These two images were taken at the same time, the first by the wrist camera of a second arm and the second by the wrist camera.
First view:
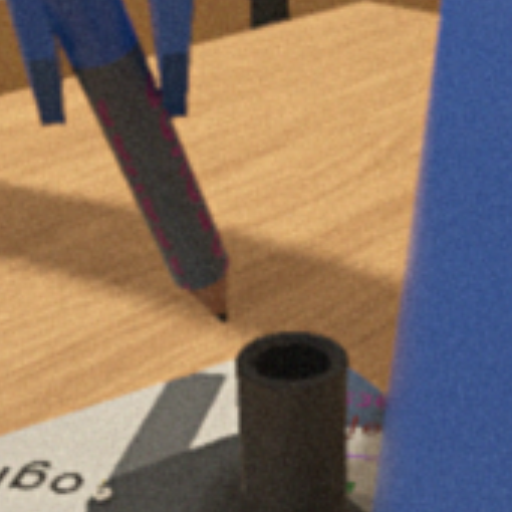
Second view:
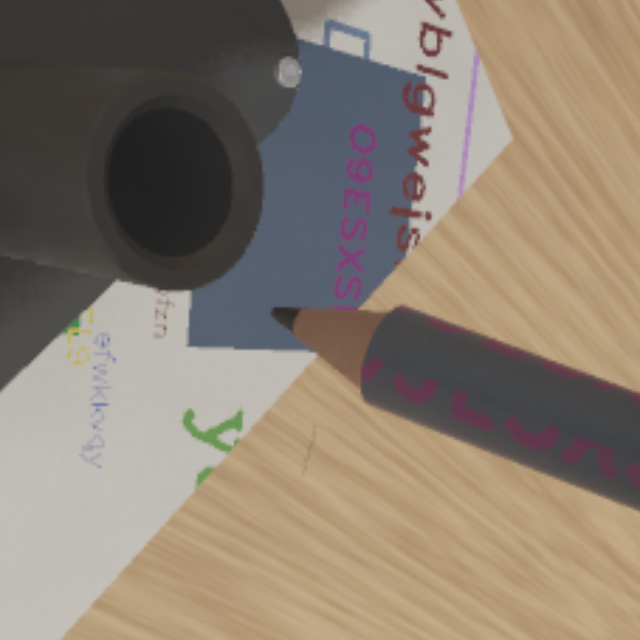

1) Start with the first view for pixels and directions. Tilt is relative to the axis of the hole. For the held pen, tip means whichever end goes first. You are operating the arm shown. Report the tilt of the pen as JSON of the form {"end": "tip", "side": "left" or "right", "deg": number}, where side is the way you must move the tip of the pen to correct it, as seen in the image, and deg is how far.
{"end": "tip", "side": "left", "deg": 15}

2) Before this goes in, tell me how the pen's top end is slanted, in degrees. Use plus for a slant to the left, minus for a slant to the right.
+15°

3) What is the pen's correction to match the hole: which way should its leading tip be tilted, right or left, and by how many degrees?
Left, 15 degrees

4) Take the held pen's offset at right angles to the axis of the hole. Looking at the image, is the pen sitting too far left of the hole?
Yes

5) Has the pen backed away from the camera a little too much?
No

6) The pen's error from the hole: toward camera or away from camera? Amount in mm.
Toward camera, 2.0 mm.

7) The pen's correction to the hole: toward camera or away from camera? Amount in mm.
Away from camera, 2.0 mm.

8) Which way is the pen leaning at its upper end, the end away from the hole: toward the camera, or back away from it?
Toward the camera
